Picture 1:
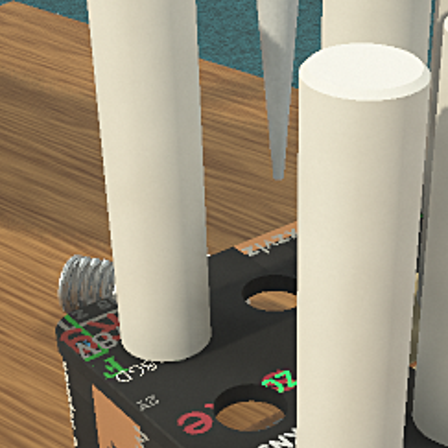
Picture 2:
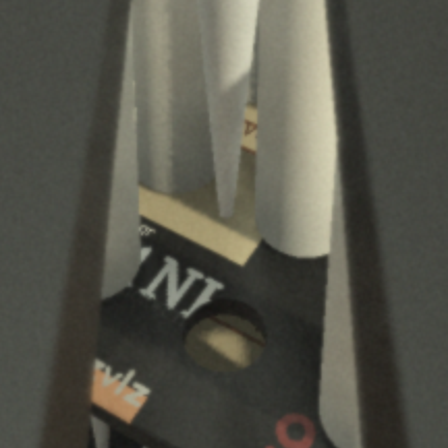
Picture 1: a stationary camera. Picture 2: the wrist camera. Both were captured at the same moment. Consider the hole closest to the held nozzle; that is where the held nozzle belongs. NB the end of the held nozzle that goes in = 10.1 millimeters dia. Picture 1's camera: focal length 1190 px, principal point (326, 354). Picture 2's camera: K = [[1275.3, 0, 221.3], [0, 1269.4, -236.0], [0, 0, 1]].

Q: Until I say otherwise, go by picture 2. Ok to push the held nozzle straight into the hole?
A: Yes. It's lined up and straight, so push it straight in.
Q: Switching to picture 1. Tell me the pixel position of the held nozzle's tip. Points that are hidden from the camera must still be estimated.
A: (278, 177)
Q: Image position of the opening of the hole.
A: (274, 292)
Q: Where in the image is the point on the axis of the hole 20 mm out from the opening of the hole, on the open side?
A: (274, 206)
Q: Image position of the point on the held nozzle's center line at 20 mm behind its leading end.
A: (277, 79)
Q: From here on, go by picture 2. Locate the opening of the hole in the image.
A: (224, 334)
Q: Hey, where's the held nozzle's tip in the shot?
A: (226, 212)
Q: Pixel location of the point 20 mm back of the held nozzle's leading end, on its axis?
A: (227, 114)
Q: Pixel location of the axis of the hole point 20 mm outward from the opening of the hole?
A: (225, 248)
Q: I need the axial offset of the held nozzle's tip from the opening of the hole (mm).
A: 26.6
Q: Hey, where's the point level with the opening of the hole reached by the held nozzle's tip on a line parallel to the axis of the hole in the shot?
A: (225, 328)
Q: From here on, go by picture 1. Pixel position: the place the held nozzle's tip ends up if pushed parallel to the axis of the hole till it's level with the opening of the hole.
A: (278, 293)
